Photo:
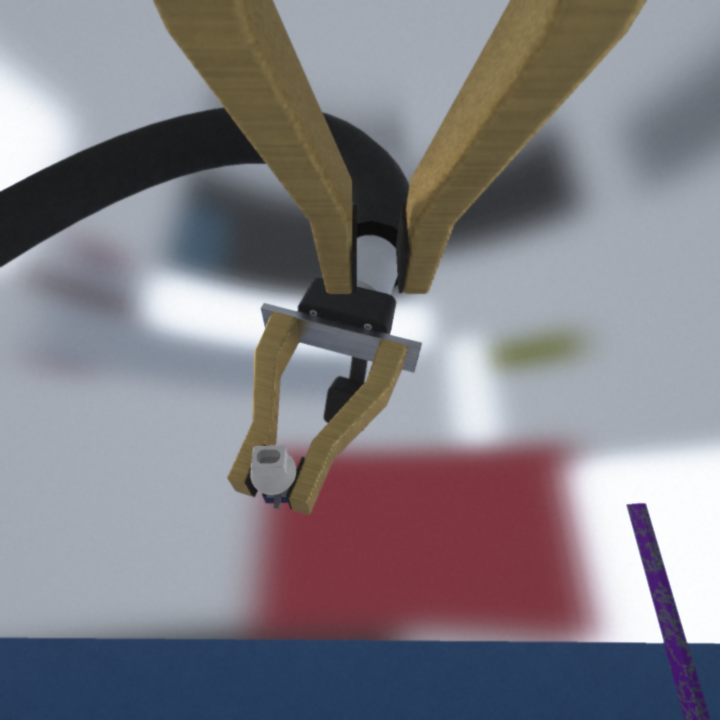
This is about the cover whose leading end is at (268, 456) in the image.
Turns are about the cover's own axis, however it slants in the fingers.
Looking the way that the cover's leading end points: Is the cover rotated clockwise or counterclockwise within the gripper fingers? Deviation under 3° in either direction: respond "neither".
clockwise

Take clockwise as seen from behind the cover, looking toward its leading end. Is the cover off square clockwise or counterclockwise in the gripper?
clockwise

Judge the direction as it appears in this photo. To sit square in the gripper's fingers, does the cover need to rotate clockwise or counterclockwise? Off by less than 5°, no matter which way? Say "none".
clockwise

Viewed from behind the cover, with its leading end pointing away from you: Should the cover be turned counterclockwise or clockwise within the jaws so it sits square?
counterclockwise
